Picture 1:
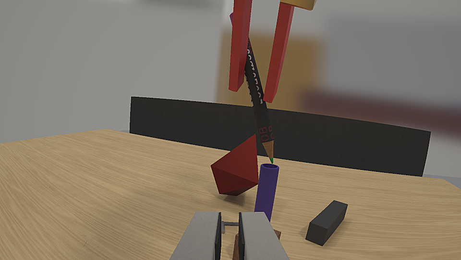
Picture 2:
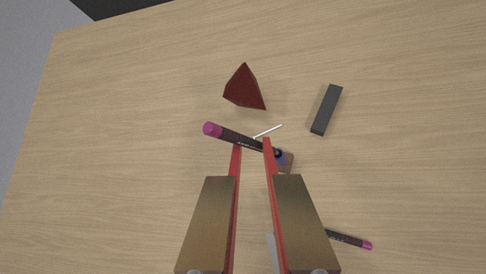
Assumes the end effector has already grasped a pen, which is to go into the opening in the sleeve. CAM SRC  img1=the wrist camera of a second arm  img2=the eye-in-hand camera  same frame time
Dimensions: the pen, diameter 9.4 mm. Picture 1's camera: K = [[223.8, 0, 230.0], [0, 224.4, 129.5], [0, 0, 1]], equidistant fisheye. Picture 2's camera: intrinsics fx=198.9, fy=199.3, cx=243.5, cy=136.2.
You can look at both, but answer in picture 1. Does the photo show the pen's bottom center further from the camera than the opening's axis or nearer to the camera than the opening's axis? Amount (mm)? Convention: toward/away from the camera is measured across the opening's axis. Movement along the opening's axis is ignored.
0.4 mm nearer
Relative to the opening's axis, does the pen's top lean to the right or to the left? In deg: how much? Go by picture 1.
19° left
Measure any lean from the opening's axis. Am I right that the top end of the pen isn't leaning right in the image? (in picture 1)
Yes
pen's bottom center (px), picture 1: (272, 163)
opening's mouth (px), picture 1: (270, 165)
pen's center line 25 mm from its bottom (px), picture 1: (264, 128)
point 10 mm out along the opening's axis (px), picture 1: (271, 151)
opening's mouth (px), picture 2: (277, 153)
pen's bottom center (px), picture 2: (278, 153)
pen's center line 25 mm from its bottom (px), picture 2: (268, 149)
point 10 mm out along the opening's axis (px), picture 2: (276, 152)
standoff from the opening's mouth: 2.0 mm
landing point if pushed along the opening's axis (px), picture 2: (279, 153)
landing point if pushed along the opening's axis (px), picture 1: (272, 166)
